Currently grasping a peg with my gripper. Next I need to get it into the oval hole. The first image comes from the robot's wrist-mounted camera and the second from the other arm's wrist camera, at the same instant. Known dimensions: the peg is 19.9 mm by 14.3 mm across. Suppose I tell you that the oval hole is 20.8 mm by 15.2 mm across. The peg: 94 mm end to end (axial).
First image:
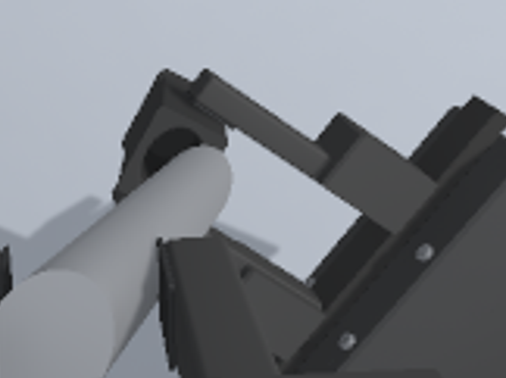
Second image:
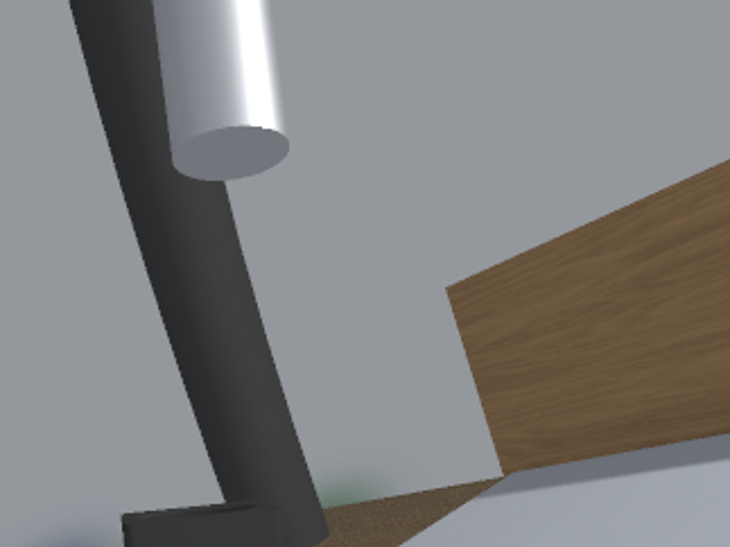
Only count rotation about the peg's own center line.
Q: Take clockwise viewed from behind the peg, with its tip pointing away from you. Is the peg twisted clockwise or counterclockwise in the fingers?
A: Clockwise
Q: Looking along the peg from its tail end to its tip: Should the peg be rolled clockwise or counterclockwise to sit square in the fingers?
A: Counterclockwise
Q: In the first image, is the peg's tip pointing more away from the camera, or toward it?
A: Away
